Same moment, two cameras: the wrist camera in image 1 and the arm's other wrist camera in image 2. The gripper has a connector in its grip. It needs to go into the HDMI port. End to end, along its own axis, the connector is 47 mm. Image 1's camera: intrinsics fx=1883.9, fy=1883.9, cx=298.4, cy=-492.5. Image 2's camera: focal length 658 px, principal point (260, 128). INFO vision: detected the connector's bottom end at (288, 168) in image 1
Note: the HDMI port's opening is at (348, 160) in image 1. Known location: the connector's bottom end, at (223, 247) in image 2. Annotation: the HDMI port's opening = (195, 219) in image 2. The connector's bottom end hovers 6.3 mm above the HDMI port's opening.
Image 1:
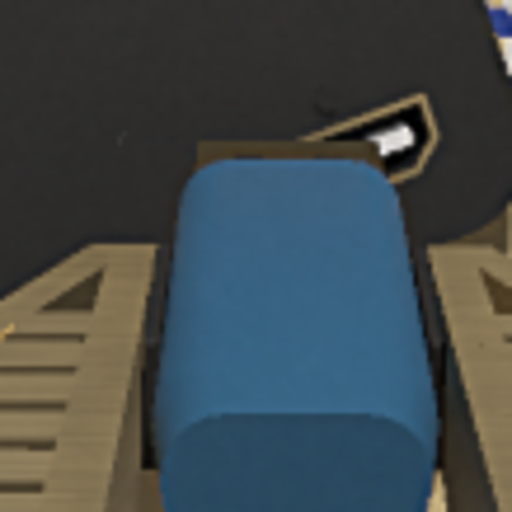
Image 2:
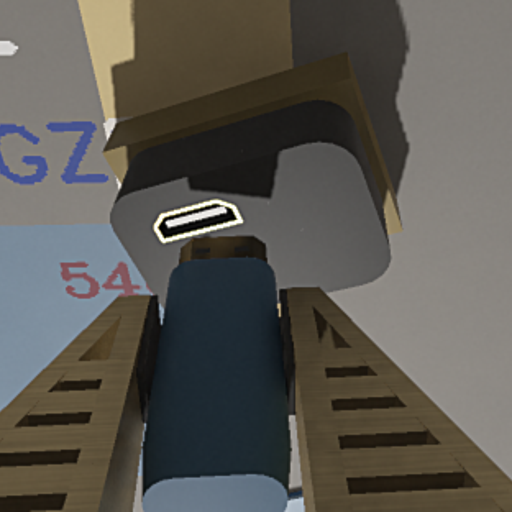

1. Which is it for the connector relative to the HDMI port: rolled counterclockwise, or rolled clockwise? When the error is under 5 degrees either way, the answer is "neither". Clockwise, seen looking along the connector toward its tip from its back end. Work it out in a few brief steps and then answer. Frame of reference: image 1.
Across its tip, its midline runs from (198, 168) to (378, 169)
Matched to the HDMI port, that would run from (202, 197) to (373, 140)
So it's rolled about 19° clockwise
So: clockwise
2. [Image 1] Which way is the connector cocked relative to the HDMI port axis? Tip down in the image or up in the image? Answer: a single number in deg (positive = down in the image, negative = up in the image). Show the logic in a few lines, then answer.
Tip at (288, 168)
30 mm back along its center line: (293, 342)
If it were straight, that would be at (340, 257)
The difference has a component of 85.7 px down in the image
At about 17.0 px/mm, that's 85.7 / 17.0 = 5.0 mm
Its back end leans asin(5.0 / 30) = 10° that way, so its tip points up in the image
So: -10
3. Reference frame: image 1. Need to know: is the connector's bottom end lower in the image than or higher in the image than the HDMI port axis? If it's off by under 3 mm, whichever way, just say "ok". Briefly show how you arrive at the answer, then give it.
Tip at (288, 168), HDMI port at (348, 160)
Gap along the axis ≈ 6.3 mm
Pushed straight in, it lands at (280, 154)
Its miss has a component of 7.3 px up in the image
Scale that way ≈ 12.84 px/mm
Offset = 7.3 / 12.84 = 0.6 mm
So: ok
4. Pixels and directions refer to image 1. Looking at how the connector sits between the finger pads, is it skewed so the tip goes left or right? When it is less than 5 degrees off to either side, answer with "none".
none
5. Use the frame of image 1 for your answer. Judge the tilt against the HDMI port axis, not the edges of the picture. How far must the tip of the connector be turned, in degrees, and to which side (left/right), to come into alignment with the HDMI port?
6 degrees, left
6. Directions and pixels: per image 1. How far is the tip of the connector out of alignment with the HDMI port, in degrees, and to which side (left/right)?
6 degrees, right
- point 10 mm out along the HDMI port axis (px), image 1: (366, 184)
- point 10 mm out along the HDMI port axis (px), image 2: (186, 260)
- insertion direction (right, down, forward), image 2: [0.06, -0.53, 0.85]
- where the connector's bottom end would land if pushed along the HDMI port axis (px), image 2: (227, 222)
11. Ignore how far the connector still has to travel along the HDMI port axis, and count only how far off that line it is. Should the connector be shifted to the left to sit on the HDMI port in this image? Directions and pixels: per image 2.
Yes
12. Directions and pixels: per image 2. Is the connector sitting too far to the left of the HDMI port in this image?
No
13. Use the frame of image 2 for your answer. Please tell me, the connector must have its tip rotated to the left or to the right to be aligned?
To the right.
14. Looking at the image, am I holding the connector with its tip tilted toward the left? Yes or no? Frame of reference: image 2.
Yes
